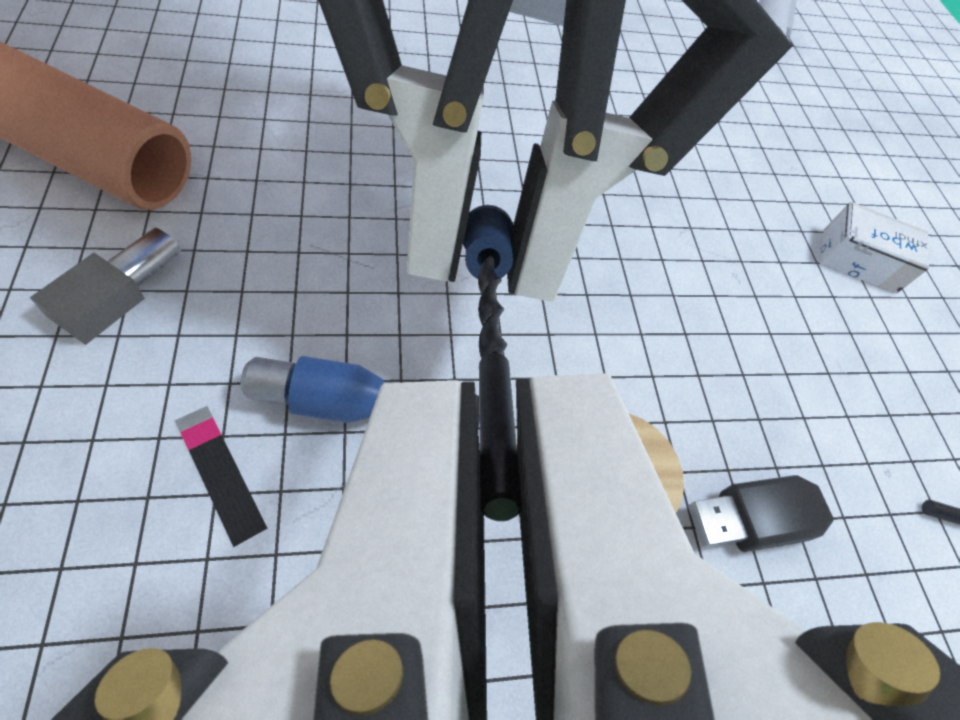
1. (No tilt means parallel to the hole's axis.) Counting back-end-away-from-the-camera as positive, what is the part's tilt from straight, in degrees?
6 degrees
